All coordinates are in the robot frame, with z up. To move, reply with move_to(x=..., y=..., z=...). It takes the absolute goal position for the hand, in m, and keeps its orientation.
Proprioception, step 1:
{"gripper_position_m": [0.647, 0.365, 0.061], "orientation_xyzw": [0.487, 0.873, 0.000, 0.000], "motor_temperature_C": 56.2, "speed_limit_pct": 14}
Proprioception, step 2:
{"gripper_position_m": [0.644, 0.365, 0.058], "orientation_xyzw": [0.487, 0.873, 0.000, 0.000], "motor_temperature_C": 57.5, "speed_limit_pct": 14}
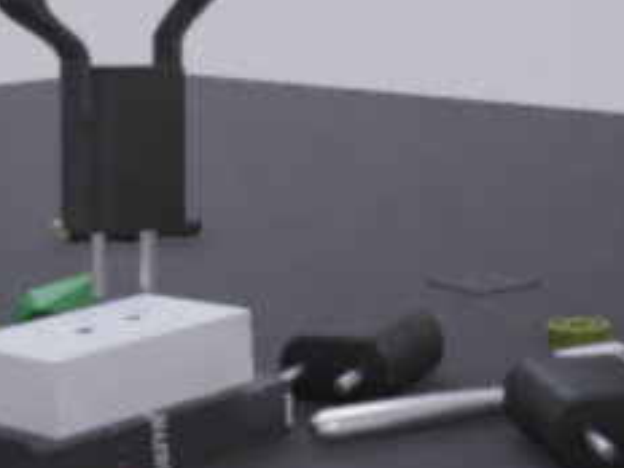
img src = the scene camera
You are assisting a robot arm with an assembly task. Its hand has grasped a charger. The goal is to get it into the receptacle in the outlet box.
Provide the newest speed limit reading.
14%

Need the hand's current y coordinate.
0.365

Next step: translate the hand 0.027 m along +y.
move_to(x=0.644, y=0.392, z=0.058)

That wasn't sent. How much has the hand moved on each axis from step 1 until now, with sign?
[-0.003, 0.000, -0.003]
